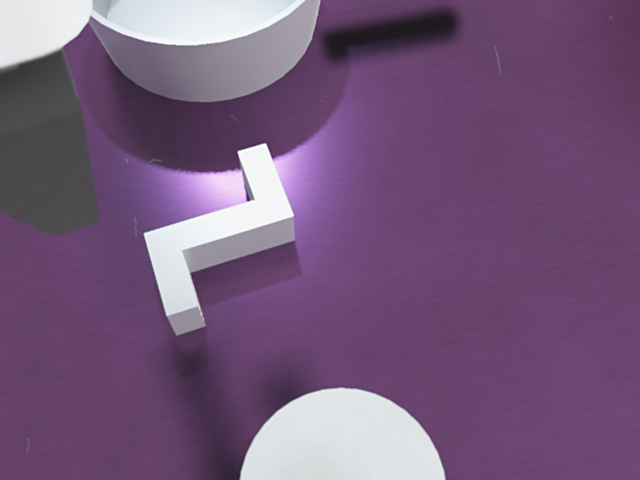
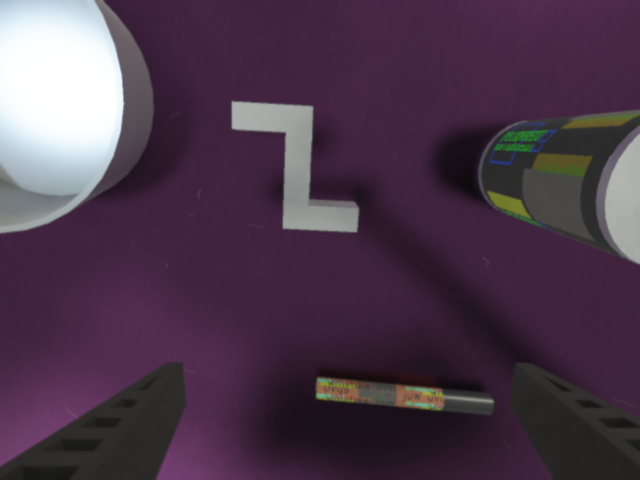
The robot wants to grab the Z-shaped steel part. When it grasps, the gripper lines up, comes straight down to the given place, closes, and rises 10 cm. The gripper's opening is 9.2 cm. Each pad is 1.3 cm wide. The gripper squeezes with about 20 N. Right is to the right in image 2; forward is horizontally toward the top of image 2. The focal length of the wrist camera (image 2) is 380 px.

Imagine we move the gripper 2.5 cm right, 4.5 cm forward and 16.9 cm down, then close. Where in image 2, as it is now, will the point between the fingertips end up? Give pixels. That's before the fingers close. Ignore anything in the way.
(366, 173)

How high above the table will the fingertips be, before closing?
1.0 cm

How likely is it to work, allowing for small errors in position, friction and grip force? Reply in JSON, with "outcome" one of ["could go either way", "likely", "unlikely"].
{"outcome": "unlikely"}

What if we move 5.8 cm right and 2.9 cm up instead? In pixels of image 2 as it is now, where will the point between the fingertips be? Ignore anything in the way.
(637, 467)

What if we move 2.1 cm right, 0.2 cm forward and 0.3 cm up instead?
(428, 381)

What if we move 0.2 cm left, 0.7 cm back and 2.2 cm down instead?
(337, 361)

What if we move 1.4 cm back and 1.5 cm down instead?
(344, 393)

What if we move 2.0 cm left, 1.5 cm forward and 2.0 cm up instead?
(265, 379)

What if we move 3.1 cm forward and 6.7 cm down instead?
(337, 224)
